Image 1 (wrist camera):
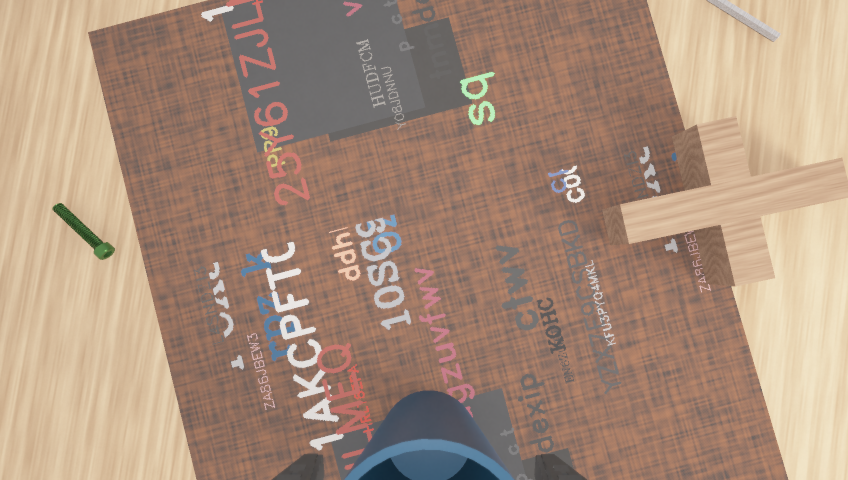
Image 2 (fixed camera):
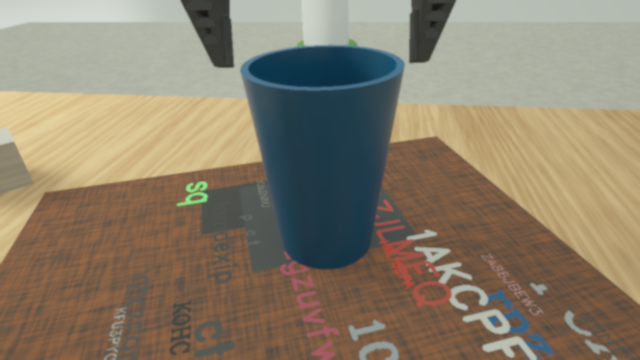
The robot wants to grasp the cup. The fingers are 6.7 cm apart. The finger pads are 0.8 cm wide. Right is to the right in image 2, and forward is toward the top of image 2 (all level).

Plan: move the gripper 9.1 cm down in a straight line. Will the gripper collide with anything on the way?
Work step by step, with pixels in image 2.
Path of the gripper's tip: [320, 64] to [326, 249]
Height above the table: 11.0 cm to 1.9 cm
After 3.3 cm, a finger hits the cup at [240, 71].
Answer: Yes.
